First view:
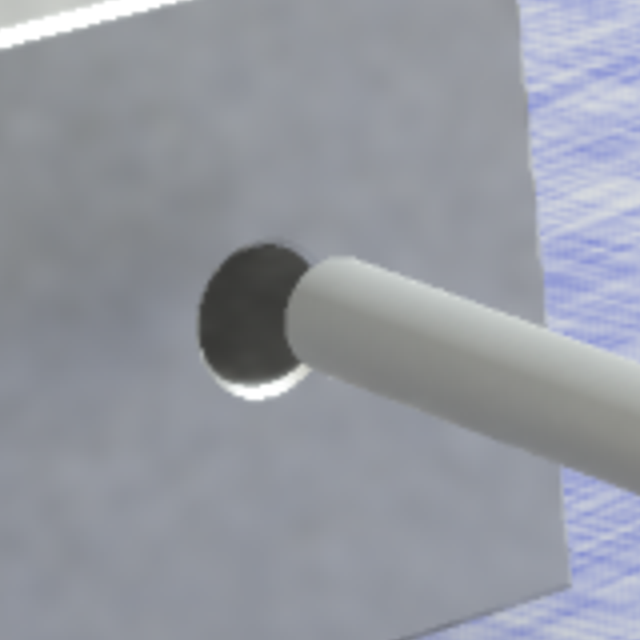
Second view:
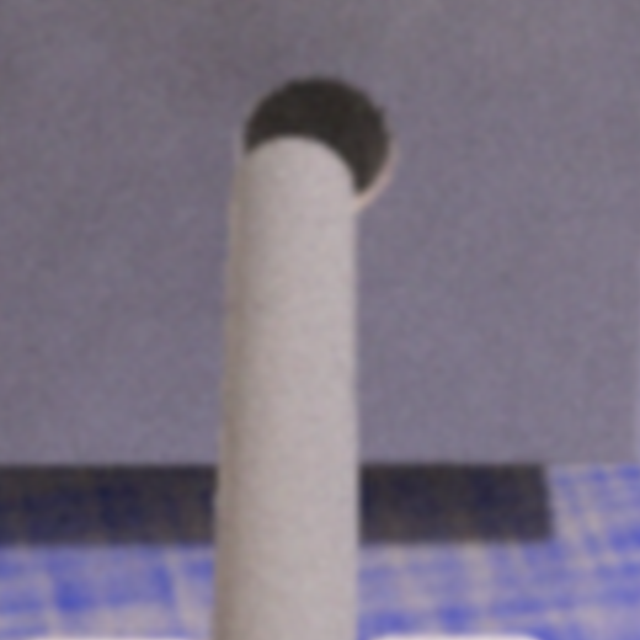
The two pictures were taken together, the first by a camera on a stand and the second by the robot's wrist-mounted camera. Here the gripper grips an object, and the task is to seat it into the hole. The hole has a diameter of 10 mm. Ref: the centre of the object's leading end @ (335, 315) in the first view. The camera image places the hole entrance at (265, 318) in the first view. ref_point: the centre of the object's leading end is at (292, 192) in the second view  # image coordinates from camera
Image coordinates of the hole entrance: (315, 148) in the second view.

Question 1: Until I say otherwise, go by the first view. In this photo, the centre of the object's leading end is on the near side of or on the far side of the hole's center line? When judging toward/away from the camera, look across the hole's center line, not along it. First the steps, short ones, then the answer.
The first view: tip at (335, 315), hole at (265, 318)
The second view: tip at (292, 192), hole at (315, 148)
Let g be the gap along the axis, d the offset away from the first view's camera, and s the offset downward in the first view
s ≈ -1.9 mm
In the first view it looks 4.3 mm out along the axis: 0.59 g + 0.81 d = 4.3
In the second view it looks -1.5 mm across the axis (right is positive): 0.86 d - 0.51 s = -1.5
Solving: g = 11.2 mm, d = -2.9 mm
Answer: Near side

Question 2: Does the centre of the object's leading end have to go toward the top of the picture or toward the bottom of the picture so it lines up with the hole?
Down
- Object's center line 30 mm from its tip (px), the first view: (597, 413)
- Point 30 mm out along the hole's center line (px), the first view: (518, 414)
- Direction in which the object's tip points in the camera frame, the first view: [-0.65, -0.22, 0.73]
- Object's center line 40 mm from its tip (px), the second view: (286, 554)
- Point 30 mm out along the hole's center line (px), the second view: (313, 391)
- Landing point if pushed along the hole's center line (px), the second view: (293, 108)
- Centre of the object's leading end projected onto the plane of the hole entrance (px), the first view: (242, 280)
